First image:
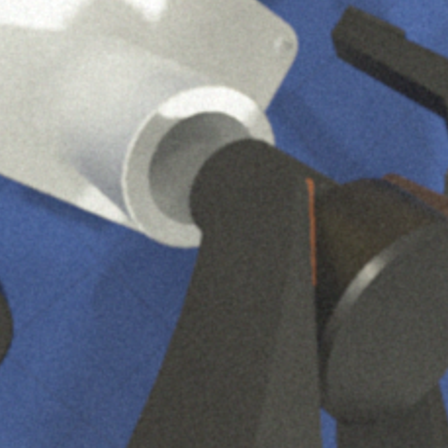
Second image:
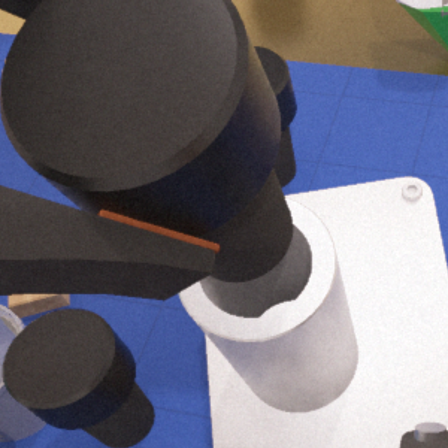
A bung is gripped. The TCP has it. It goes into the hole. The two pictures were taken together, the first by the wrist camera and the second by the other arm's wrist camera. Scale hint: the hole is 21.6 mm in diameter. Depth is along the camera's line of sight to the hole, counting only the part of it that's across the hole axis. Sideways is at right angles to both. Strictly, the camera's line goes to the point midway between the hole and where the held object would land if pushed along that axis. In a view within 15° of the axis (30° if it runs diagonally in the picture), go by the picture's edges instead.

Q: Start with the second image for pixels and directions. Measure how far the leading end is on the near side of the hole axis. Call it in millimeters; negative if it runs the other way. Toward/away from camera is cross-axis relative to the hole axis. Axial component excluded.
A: -0.1

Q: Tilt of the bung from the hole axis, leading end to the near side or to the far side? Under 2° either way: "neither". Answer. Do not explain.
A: Far side

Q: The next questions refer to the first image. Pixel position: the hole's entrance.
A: (204, 168)

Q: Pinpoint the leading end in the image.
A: (238, 189)

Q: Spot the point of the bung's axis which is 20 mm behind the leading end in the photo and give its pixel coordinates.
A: (309, 246)

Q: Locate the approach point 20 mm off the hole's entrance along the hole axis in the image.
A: (264, 206)

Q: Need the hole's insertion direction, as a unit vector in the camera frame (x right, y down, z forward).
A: [-0.60, -0.26, 0.76]

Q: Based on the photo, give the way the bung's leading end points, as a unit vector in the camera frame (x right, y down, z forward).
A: [-0.60, -0.36, 0.72]

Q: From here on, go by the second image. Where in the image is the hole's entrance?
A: (255, 264)

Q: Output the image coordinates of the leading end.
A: (240, 231)

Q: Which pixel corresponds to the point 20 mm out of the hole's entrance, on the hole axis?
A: (226, 206)

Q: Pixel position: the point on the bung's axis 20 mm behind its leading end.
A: (195, 170)

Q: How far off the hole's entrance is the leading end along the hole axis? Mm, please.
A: 12.0 mm

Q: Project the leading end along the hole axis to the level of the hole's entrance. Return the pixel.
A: (256, 263)

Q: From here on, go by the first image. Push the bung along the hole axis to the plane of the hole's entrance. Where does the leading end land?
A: (204, 167)

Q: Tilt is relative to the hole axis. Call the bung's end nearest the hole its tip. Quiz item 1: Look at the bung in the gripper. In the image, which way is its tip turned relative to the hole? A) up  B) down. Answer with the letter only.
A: A
